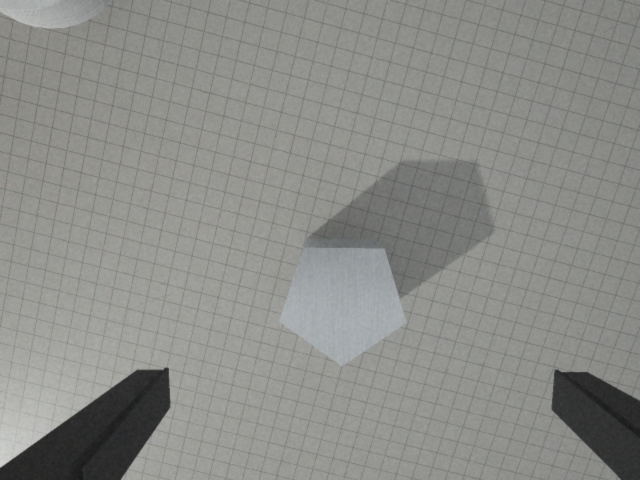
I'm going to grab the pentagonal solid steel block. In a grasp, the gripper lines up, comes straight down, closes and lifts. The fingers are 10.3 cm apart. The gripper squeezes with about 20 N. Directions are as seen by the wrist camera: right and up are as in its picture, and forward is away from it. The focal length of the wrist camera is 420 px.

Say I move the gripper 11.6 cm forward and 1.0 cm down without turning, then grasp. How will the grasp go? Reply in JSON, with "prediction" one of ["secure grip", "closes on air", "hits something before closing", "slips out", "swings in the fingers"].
{"prediction": "slips out"}

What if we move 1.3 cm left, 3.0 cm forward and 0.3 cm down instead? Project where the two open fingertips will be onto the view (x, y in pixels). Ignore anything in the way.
(163, 365) and (465, 367)

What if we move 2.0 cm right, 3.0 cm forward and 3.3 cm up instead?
(258, 261) and (561, 262)
